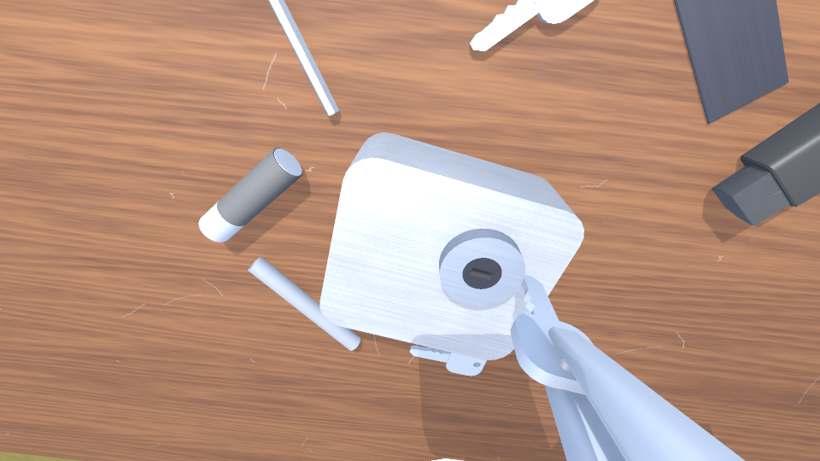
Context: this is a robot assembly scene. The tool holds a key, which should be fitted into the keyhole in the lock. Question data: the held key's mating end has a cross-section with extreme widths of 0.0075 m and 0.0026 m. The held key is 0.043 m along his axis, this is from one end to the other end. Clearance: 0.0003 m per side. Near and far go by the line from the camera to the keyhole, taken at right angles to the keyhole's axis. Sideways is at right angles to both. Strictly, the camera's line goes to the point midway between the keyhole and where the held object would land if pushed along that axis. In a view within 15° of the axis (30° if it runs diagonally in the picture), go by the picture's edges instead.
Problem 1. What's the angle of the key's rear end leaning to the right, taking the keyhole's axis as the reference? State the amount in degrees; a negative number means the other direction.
-0.8
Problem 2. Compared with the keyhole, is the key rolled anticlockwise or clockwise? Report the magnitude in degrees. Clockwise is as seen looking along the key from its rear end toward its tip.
anticlockwise, 2.3 deg
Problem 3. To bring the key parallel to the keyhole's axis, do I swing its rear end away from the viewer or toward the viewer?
away
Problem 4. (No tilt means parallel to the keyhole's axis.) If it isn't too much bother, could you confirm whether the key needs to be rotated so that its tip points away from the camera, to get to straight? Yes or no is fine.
No
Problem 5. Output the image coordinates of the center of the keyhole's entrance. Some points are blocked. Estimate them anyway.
(482, 273)
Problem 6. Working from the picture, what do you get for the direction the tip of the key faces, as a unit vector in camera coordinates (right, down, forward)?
[0.10, -0.42, 0.90]
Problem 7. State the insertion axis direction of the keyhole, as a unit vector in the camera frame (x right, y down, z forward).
[0.05, -0.50, 0.87]
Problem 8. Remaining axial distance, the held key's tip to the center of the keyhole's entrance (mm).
2.3 mm
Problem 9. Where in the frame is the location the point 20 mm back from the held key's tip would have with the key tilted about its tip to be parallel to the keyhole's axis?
(545, 322)
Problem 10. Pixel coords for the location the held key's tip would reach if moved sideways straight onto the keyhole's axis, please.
(482, 278)
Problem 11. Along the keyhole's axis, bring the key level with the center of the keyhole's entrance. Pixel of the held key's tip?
(525, 274)
